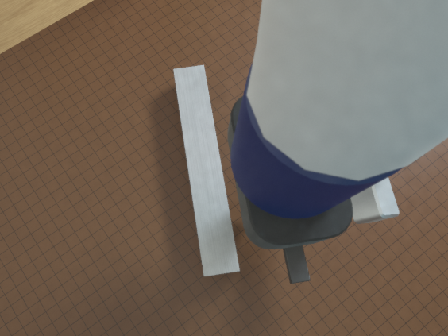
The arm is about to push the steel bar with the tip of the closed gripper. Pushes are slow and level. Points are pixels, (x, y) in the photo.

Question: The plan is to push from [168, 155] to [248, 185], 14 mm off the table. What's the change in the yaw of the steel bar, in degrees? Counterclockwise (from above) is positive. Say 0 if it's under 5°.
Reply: 0
